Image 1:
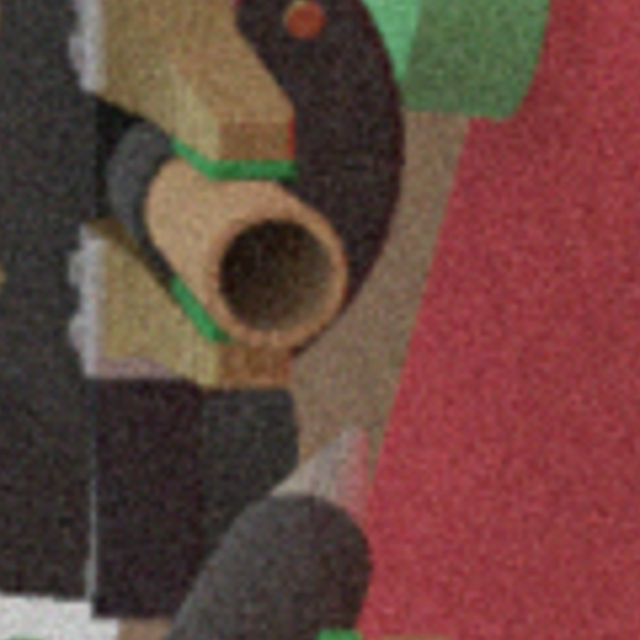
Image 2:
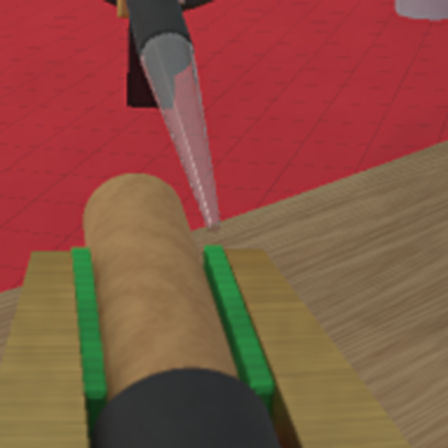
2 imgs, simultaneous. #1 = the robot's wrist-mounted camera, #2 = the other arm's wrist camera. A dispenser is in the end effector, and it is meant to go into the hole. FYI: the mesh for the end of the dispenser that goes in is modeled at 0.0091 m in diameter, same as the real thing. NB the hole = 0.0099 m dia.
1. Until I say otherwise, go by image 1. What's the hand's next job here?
Swing the dispenser's tail end 15° right, pivoting on its tip. Move the dispenser 5.6 mm left and 12.0 mm up in the image. Then guide it straight in.
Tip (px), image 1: (355, 436)
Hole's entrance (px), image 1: (275, 276)
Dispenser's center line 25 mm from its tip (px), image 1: (327, 498)
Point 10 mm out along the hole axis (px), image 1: (294, 294)
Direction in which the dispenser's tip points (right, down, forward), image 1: [0.24, -0.11, 0.97]
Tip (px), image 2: (214, 228)
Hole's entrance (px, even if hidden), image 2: (133, 218)
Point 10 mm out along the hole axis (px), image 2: (126, 187)
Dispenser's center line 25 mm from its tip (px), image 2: (186, 124)
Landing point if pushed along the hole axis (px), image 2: (225, 256)
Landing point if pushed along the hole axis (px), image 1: (337, 415)
